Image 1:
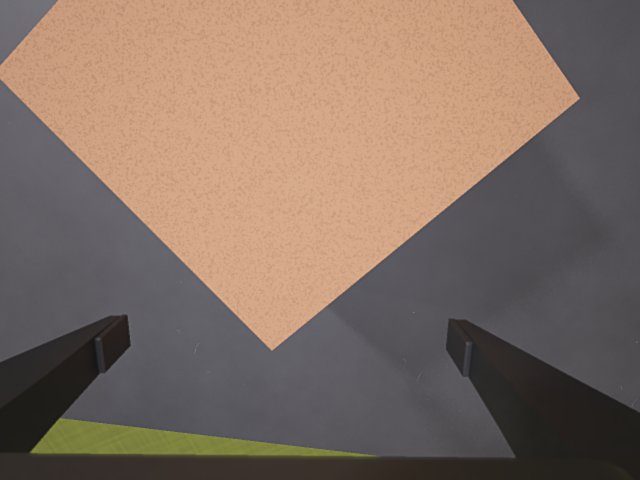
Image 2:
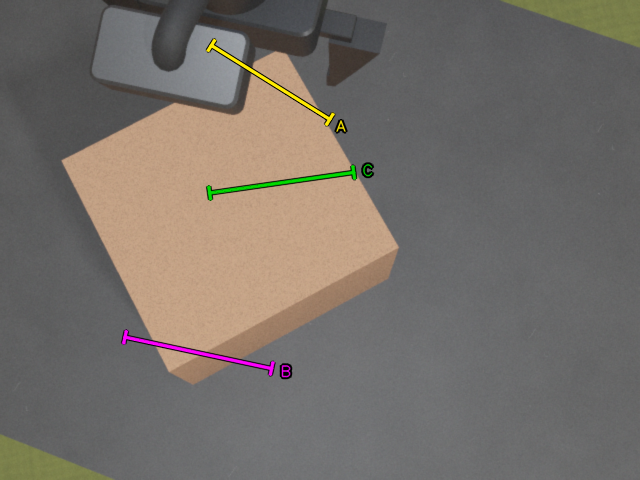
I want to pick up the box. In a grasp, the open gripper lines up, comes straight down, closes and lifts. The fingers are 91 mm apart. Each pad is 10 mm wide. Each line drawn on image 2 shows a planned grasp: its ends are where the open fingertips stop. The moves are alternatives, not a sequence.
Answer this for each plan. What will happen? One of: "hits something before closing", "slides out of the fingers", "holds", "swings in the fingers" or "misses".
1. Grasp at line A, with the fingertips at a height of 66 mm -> slides out of the fingers
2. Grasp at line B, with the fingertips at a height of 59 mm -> slides out of the fingers
